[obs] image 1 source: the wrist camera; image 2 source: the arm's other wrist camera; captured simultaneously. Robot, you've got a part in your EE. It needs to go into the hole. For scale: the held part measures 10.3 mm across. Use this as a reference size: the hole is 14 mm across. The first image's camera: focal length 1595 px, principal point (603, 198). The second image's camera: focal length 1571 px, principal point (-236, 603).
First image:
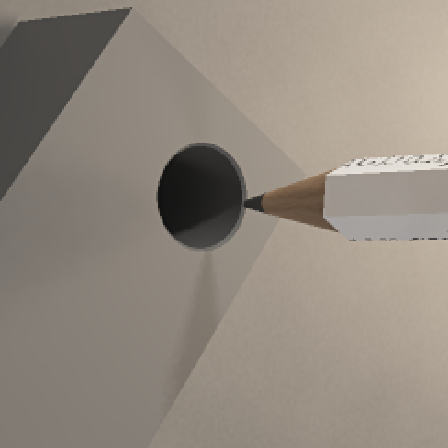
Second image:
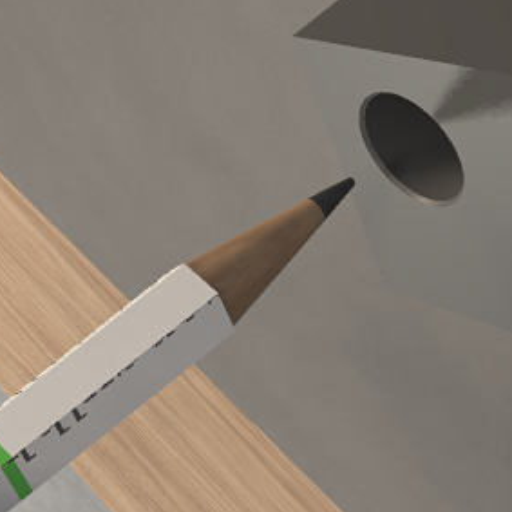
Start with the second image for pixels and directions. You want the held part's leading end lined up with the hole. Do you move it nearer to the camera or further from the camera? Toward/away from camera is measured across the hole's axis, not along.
Further
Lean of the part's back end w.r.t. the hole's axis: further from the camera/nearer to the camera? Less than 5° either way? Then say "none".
none
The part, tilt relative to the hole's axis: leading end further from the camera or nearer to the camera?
Nearer
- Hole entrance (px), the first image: (202, 197)
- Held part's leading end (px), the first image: (246, 204)
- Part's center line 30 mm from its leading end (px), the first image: (404, 197)
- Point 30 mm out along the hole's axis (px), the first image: (352, 197)
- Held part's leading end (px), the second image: (352, 180)
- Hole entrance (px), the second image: (410, 150)
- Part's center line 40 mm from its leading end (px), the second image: (60, 413)
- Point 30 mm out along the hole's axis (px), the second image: (196, 323)
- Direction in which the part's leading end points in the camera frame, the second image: [0.78, -0.62, 0.00]
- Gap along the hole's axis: 7.5 mm
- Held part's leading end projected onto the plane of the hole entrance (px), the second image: (405, 137)
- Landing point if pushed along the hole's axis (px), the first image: (211, 203)
